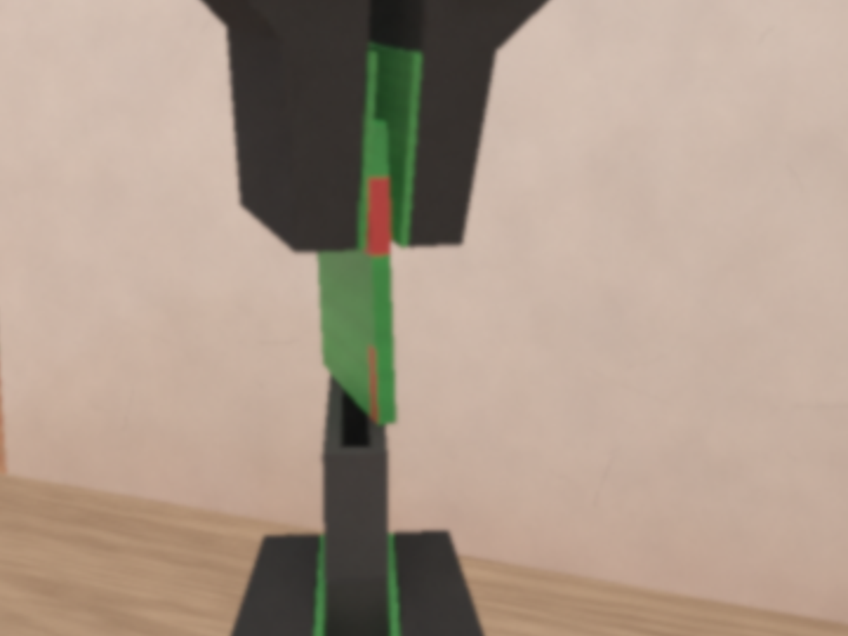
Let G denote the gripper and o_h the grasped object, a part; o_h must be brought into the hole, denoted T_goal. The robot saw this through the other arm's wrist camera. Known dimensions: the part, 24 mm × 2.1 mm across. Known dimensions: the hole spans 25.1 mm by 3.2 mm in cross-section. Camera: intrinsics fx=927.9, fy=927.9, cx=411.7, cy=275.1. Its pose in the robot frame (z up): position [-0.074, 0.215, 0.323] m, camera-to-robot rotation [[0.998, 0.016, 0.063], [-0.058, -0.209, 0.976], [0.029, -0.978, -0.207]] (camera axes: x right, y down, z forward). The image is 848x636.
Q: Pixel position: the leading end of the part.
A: [356, 392]

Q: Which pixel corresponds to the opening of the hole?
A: [355, 405]

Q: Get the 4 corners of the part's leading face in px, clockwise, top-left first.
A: [322, 366], [338, 364], [396, 423], [378, 426]

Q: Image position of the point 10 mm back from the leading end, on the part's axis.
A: [352, 310]

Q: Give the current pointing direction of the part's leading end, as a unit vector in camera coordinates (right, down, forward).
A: [0.03, 0.98, 0.20]

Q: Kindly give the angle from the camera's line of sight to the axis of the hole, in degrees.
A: 70°

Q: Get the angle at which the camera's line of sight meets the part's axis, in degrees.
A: 71°

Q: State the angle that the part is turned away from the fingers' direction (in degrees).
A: 8°

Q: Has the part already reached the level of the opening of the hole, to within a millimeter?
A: Yes

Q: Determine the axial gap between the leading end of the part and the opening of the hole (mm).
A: 0.8 mm

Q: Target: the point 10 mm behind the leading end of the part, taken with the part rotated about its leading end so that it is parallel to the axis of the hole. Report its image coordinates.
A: [355, 310]

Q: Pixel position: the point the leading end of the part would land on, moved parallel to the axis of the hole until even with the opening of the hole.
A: [356, 398]

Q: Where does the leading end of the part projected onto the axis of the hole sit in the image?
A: [355, 398]

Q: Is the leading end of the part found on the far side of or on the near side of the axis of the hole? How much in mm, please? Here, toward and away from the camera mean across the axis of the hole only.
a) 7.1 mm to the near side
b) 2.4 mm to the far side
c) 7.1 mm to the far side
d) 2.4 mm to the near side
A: b

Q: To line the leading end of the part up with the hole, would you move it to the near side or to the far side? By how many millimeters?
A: Near side, 2.4 mm

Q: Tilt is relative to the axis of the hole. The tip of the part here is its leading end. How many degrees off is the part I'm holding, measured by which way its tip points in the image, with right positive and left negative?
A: 2°

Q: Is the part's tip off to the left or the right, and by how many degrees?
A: The right, 2°

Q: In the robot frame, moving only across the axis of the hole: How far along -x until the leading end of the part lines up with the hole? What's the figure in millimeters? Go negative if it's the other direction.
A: 0.1

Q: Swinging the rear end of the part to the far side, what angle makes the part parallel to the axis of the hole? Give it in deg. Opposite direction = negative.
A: -1

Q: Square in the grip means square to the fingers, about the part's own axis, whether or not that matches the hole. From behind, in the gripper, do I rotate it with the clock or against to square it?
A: against

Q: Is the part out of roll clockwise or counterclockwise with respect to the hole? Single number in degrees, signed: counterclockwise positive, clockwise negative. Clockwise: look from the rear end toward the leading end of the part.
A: 16

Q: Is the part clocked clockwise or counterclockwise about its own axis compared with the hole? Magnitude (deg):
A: Counterclockwise, 16°

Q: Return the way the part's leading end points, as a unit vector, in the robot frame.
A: [0.06, -0.01, -1.00]

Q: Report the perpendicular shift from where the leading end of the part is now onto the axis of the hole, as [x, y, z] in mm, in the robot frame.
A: [-0.1, -2.4, 0.0]
